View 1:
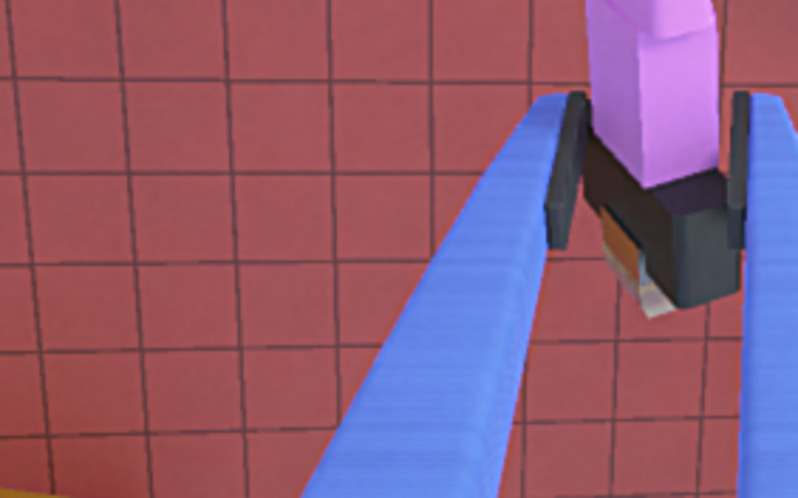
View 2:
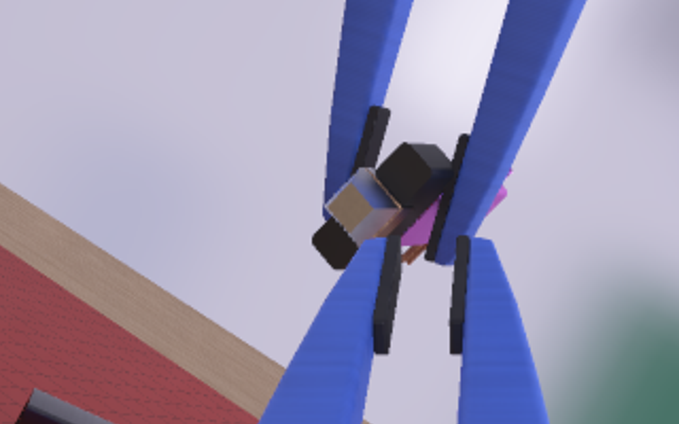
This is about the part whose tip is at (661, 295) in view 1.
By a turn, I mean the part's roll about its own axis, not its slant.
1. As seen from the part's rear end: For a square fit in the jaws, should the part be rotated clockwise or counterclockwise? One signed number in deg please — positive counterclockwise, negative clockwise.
-30
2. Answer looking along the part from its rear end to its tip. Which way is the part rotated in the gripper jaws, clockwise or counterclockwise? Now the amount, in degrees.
Counterclockwise, 30 degrees
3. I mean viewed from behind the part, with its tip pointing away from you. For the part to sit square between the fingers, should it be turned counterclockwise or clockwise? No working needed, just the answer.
Clockwise
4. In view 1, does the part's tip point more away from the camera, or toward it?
Away
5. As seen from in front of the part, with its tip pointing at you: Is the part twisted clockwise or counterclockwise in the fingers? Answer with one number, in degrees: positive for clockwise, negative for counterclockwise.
30
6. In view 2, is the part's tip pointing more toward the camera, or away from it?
Toward
